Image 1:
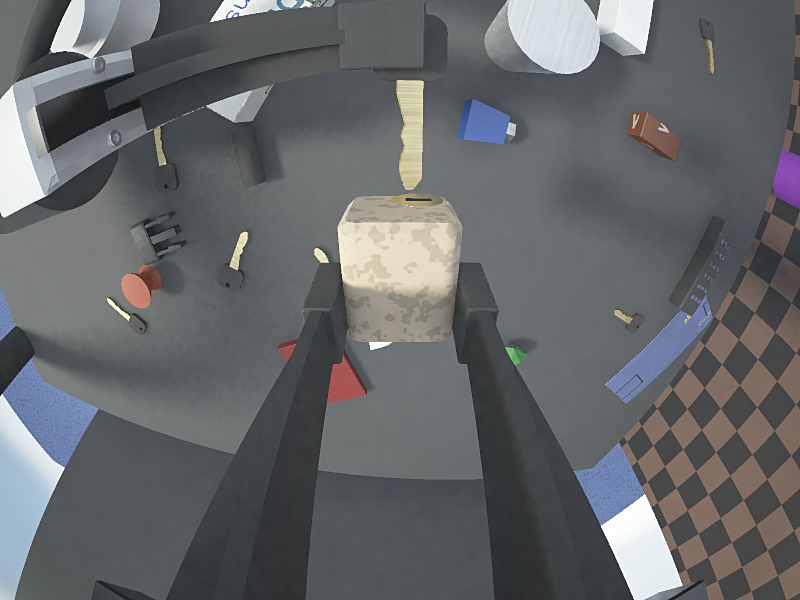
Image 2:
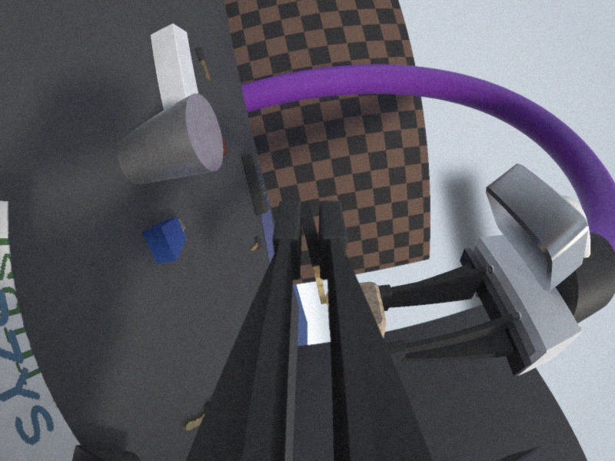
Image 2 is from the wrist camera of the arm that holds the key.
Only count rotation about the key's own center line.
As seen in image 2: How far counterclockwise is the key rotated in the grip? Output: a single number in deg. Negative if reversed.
+9

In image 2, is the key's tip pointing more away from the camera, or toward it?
away
